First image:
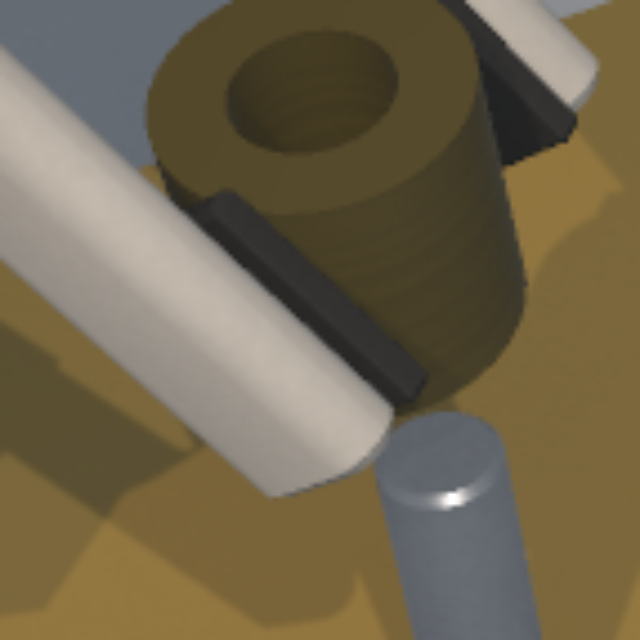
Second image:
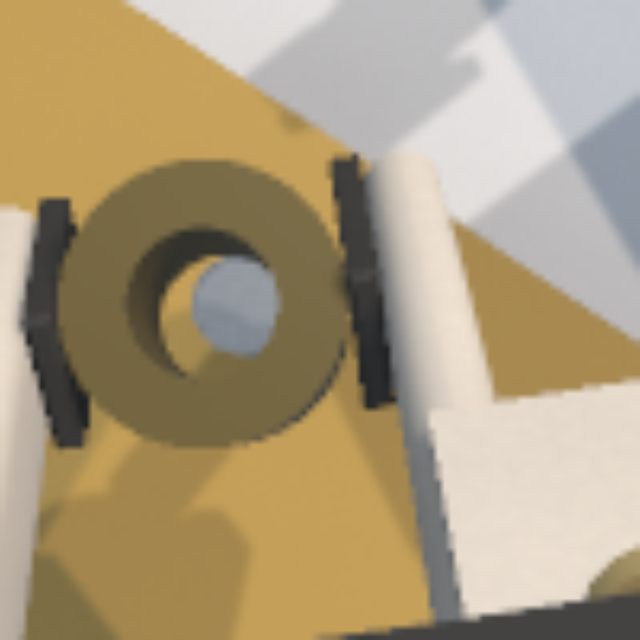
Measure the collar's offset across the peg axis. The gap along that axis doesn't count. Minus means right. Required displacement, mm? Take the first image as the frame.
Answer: -1.7 mm
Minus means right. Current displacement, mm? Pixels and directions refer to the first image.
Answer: 1.7 mm
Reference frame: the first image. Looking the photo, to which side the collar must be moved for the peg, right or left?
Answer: Right
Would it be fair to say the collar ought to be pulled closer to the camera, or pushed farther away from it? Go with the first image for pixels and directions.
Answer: pulled
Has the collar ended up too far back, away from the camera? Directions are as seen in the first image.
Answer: Yes
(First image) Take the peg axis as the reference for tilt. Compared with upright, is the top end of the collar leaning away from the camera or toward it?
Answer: toward
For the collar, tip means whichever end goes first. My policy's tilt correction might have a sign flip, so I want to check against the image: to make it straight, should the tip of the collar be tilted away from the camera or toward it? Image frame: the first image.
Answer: The tip should be tilted toward the camera.
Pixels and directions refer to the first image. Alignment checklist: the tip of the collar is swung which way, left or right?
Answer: right
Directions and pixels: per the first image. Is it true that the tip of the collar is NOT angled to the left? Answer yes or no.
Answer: yes
